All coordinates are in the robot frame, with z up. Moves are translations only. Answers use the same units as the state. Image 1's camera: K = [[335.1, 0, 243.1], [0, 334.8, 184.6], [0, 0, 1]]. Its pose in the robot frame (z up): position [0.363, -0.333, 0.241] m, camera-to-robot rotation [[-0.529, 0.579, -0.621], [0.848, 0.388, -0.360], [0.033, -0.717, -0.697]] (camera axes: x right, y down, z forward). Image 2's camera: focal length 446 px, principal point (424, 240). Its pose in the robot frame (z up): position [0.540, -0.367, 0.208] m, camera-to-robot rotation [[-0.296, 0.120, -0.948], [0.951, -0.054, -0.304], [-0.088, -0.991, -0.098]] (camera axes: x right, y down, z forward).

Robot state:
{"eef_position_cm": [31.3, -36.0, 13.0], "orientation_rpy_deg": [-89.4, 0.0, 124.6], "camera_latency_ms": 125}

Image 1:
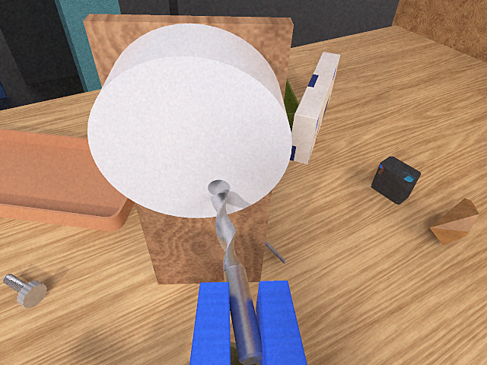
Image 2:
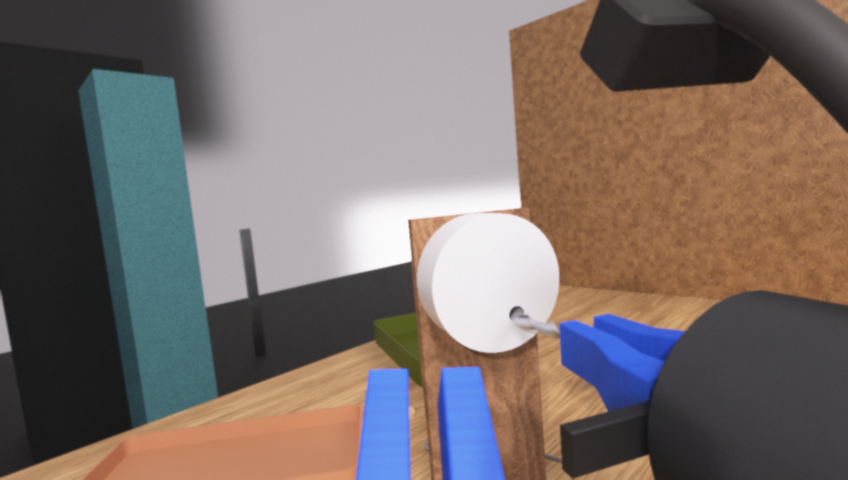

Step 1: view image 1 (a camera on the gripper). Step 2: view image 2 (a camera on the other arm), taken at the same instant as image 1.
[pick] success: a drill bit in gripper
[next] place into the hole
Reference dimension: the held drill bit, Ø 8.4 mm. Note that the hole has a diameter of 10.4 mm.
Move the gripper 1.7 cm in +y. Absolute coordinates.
[31.3, -34.3, 13.0]
